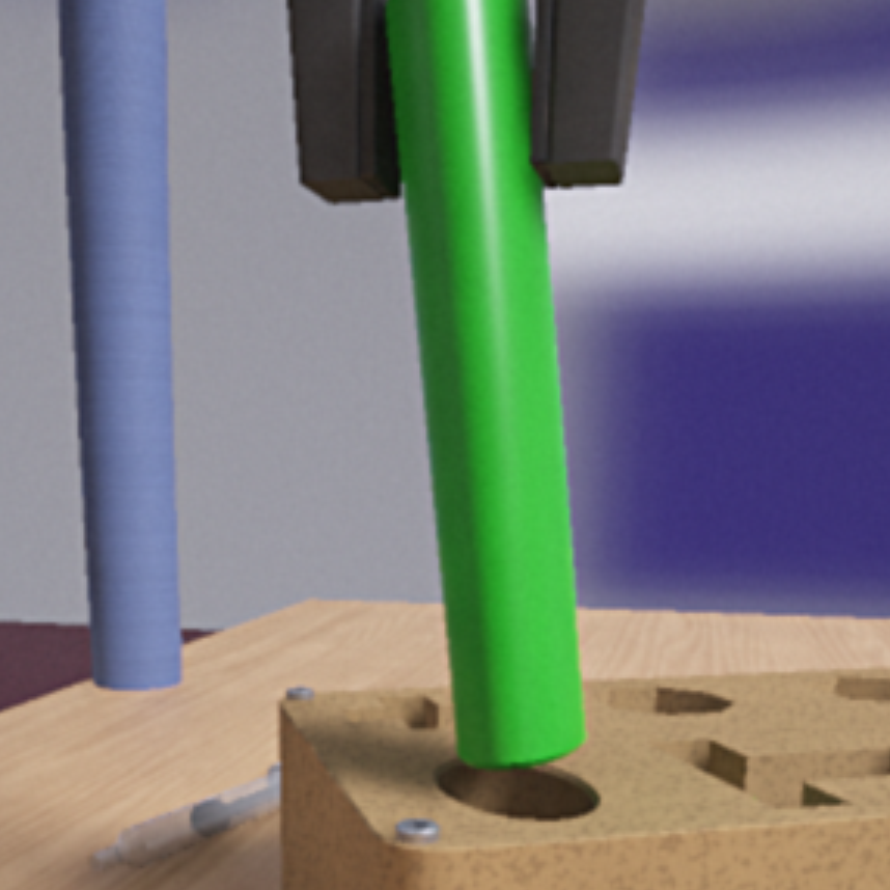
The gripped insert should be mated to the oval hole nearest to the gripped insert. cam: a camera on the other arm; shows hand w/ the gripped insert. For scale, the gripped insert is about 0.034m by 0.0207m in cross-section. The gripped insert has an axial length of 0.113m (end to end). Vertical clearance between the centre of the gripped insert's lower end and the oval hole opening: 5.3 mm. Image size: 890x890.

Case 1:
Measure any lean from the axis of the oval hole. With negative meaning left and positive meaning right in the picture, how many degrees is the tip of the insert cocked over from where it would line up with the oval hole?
7°

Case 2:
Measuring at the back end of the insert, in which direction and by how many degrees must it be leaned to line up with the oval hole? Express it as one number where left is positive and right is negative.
-7°

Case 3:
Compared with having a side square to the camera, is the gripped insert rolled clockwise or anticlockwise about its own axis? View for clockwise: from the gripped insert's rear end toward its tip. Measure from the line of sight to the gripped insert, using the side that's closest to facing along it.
clockwise

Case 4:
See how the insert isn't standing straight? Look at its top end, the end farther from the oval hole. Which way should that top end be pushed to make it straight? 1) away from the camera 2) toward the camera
2

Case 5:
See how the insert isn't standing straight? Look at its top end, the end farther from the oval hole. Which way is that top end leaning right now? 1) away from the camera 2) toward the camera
1

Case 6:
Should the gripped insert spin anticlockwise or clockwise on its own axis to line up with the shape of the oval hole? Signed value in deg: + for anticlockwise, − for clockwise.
+30

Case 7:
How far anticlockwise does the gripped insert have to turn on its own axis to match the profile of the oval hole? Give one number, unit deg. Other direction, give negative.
+30
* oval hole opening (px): (513, 785)
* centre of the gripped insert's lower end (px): (522, 751)
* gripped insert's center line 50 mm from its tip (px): (495, 440)
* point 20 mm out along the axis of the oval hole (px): (517, 665)
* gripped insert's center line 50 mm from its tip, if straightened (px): (534, 436)
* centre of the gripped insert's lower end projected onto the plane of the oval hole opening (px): (521, 781)
